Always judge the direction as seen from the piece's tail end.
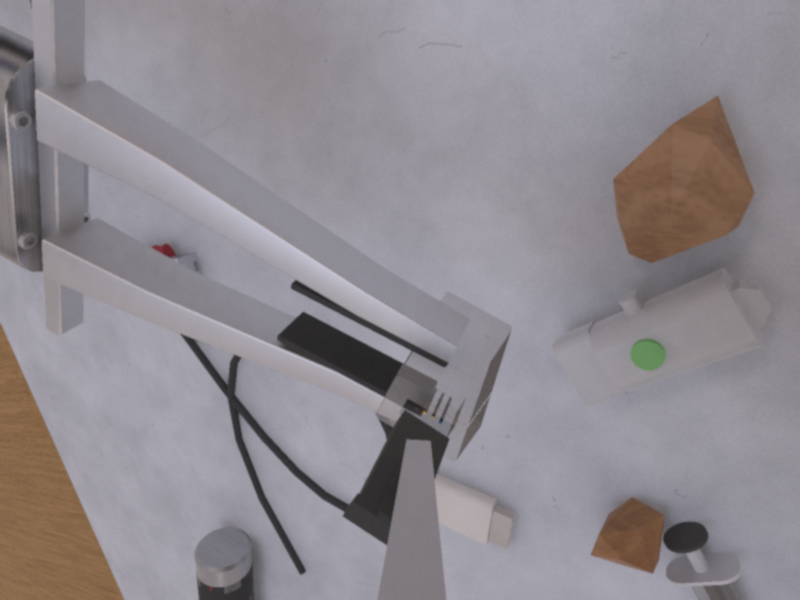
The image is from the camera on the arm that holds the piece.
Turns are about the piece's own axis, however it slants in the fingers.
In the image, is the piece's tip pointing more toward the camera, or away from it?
away

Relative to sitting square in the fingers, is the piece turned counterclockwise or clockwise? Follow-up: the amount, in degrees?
26° clockwise
